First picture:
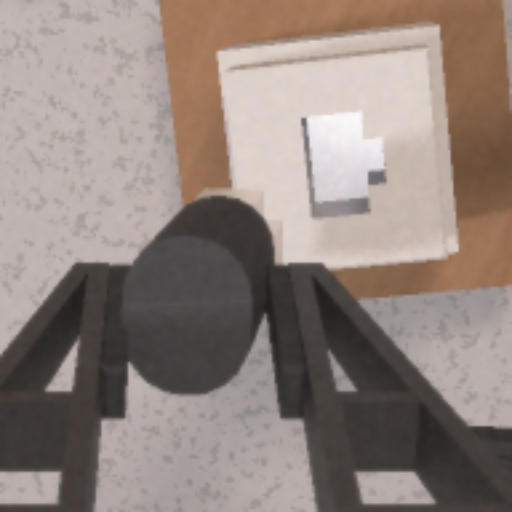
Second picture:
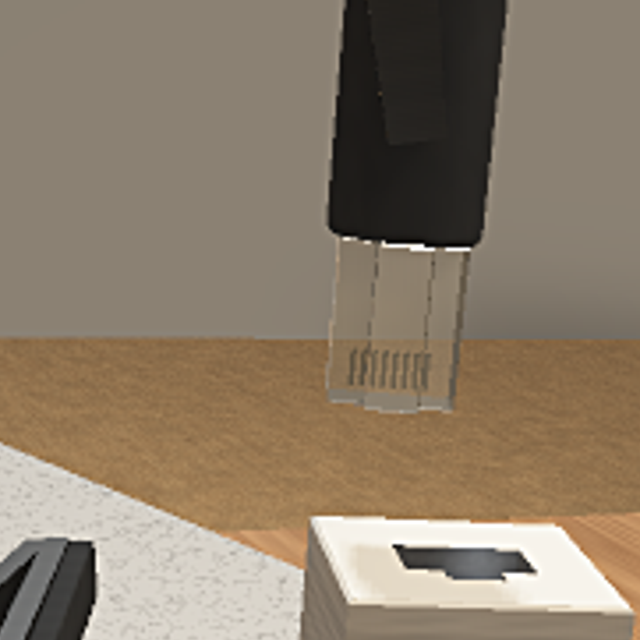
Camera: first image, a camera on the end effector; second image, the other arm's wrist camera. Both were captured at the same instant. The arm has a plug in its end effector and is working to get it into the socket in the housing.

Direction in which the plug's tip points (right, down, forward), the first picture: [0.14, -0.19, 0.97]
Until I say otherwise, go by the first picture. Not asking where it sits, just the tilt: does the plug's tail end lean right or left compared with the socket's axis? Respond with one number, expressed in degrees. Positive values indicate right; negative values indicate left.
-1
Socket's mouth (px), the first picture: [335, 165]
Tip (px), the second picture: [388, 400]
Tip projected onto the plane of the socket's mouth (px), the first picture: [241, 225]
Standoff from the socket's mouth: 11.4 mm
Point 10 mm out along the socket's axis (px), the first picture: [334, 175]
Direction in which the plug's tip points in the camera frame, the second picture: [-0.09, 0.95, 0.29]
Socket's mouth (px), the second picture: [464, 559]
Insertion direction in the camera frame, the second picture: [-0.10, 0.95, 0.31]
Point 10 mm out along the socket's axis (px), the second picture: [476, 451]
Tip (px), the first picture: [233, 240]
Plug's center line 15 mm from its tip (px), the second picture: [403, 237]
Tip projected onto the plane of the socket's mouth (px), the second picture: [377, 517]
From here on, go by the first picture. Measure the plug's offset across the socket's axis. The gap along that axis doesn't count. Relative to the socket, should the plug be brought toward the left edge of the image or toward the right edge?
It should be brought toward the right edge.
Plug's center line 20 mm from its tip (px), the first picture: [214, 271]
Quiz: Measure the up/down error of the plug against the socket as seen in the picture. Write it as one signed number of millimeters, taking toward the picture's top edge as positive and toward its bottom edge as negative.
-7.3 mm
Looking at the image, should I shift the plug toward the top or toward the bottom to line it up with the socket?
Shift it toward the top of the image.
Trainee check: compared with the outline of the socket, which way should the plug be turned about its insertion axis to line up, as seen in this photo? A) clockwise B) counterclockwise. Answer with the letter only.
B
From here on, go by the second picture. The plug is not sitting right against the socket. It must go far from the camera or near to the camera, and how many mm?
Near to the camera, by 10.2 mm.
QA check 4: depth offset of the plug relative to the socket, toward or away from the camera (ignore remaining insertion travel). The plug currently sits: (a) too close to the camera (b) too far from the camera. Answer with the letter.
b
